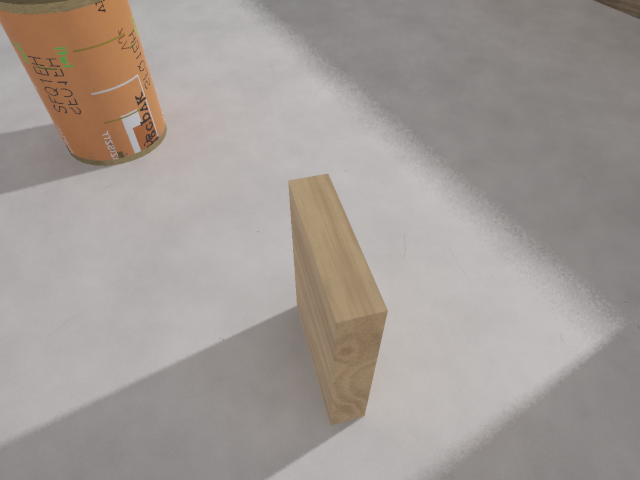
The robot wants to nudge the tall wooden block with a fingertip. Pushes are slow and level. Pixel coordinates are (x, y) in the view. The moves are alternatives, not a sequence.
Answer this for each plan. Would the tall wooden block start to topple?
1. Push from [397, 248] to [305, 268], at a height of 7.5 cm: Yes.
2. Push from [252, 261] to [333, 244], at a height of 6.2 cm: Yes.
